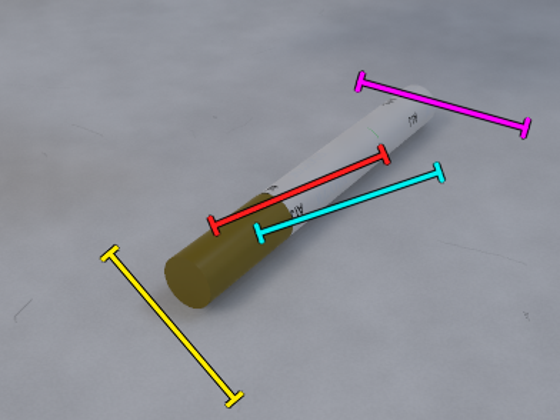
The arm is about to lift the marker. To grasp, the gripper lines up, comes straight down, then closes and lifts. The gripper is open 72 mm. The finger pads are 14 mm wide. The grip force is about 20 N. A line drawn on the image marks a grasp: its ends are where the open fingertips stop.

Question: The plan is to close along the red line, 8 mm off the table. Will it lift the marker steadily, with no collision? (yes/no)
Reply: no
